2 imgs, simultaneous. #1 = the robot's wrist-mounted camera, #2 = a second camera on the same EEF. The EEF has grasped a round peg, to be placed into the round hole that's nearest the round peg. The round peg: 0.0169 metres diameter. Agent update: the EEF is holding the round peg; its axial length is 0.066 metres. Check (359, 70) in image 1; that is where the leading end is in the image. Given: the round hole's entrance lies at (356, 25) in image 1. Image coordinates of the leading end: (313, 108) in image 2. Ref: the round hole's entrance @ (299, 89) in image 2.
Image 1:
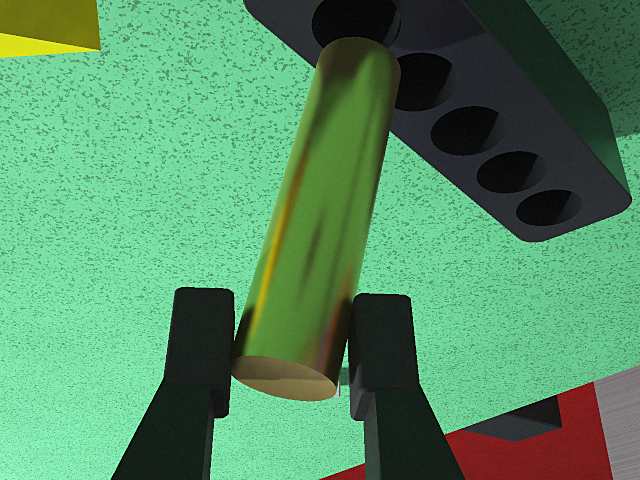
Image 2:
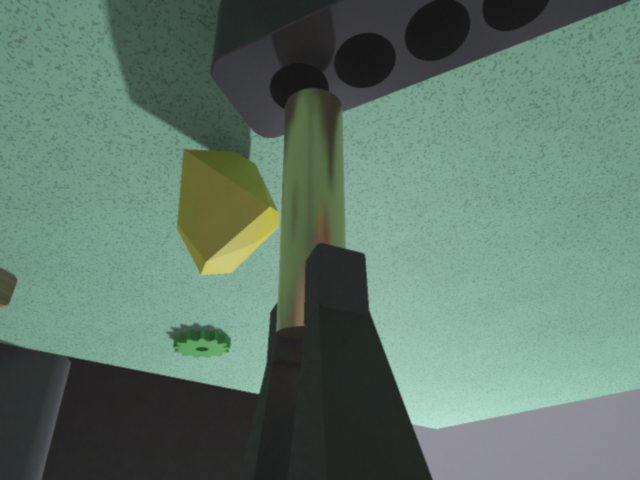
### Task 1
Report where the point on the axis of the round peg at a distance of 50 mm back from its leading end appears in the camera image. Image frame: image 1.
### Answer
(304, 286)

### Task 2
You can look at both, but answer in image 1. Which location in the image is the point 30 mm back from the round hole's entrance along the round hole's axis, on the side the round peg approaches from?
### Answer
(357, 140)

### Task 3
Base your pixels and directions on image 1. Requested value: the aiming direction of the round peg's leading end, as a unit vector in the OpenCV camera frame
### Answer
[0.20, -0.83, 0.52]

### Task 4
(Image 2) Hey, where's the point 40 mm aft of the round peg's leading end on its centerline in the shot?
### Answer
(313, 231)

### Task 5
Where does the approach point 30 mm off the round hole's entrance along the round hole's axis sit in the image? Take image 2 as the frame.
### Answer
(302, 161)

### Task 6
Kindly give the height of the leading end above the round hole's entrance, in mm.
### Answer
8.4 mm

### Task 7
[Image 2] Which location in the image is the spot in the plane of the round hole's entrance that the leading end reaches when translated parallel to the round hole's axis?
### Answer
(312, 90)

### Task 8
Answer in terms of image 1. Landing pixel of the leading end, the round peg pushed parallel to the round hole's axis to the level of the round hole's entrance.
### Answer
(358, 41)

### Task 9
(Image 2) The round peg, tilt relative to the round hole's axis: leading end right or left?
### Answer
Right

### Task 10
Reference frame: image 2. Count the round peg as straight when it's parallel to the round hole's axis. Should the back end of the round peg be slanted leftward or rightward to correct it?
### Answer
It should be slanted rightward.

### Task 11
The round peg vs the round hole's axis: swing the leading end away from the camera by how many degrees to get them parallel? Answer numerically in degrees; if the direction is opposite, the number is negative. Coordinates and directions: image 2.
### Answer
10

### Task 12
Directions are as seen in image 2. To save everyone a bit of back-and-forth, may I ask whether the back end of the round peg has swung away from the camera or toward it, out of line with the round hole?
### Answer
Away

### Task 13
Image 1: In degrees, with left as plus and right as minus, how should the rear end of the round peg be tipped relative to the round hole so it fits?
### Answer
-11°

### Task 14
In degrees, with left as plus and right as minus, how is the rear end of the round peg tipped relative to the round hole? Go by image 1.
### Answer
+11°
